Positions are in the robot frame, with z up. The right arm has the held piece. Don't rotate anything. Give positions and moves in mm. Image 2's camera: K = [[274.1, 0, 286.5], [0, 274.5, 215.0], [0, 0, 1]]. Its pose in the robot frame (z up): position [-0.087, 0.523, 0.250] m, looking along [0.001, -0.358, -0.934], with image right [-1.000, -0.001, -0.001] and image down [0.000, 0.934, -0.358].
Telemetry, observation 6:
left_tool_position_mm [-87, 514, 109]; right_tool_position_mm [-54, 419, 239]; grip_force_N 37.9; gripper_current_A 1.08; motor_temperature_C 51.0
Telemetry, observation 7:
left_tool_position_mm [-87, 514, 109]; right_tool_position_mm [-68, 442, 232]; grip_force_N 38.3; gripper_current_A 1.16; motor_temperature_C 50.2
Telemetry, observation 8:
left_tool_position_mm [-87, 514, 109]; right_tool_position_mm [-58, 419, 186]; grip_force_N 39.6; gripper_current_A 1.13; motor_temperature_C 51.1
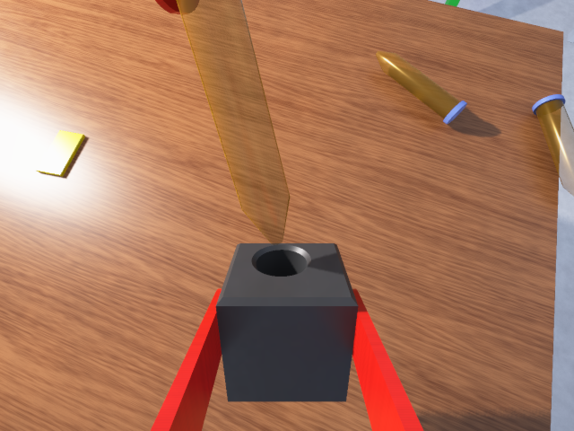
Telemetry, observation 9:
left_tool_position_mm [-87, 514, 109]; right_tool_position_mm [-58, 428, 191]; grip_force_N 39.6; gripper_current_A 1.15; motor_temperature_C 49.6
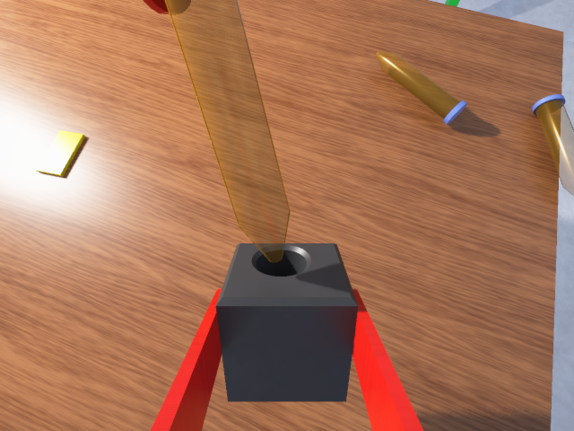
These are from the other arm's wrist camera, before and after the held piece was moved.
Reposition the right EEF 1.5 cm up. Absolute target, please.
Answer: [-58, 428, 206]
